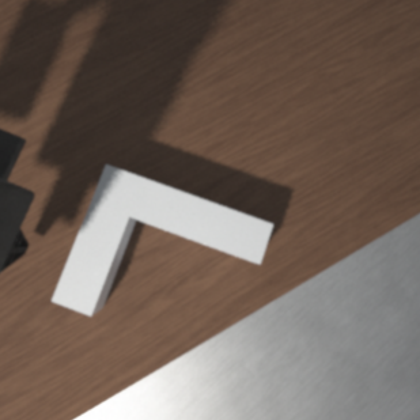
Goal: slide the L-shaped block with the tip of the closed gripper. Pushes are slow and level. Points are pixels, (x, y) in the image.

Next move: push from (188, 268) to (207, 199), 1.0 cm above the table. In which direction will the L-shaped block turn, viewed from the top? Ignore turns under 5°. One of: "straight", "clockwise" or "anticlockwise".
anticlockwise
